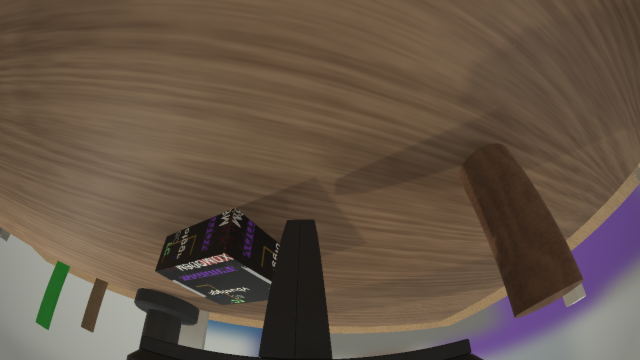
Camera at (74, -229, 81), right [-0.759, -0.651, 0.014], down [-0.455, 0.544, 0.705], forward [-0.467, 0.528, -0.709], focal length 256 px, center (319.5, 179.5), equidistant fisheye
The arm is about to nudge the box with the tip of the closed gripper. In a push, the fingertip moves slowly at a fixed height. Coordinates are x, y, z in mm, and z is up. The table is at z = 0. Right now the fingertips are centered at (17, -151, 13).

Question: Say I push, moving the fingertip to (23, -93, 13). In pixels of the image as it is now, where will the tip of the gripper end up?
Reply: (236, 261)

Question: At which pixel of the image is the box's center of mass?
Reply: (226, 266)

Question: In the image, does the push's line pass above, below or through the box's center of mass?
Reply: Through it

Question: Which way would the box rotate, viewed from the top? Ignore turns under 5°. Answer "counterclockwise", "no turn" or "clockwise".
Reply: no turn

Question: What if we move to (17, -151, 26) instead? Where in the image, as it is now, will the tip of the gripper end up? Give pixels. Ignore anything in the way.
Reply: (300, 248)

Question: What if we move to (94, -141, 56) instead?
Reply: (87, 245)
